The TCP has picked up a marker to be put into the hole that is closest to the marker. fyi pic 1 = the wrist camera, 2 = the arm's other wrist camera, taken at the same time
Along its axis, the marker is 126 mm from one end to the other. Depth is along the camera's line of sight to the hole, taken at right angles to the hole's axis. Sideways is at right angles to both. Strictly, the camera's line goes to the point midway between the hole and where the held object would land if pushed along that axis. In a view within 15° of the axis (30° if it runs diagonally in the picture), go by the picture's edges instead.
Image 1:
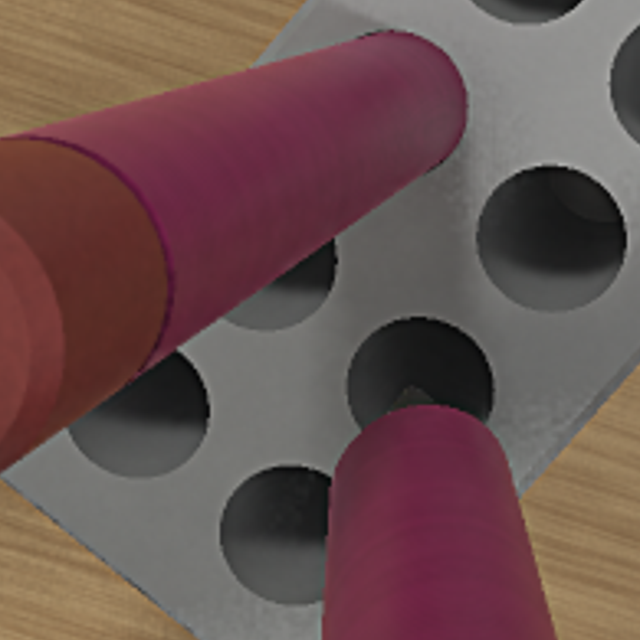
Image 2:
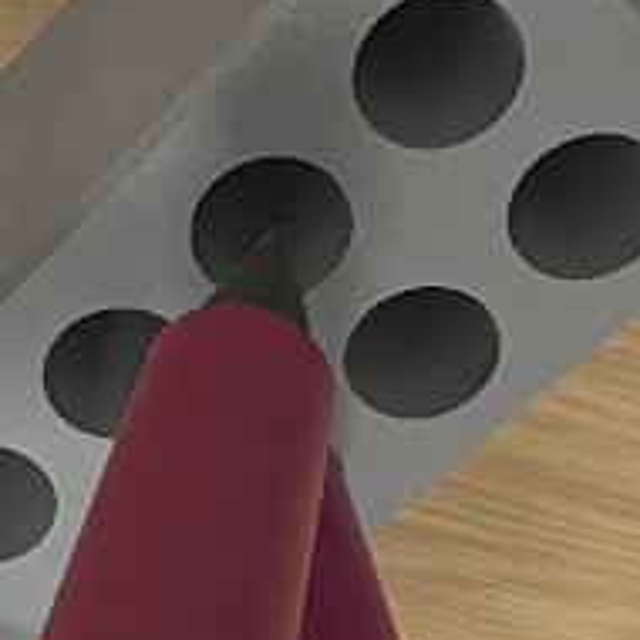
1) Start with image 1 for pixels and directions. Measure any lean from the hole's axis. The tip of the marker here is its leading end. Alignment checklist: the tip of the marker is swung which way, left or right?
left
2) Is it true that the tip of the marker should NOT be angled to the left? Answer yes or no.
yes
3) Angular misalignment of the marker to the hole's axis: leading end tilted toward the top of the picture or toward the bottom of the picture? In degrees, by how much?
1° down
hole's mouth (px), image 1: (420, 389)
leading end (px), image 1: (411, 392)
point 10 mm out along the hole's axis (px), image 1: (394, 423)
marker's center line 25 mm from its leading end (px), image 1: (420, 481)
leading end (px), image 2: (280, 230)
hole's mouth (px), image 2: (271, 230)
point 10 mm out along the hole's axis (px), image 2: (289, 282)
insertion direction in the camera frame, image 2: [-0.01, -0.44, 0.90]
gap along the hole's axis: 0 mm
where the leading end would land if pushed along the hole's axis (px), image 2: (280, 228)
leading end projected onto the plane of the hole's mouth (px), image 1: (412, 391)
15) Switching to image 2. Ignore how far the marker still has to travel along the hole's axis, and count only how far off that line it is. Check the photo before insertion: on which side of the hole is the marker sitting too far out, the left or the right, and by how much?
The right, 1 mm
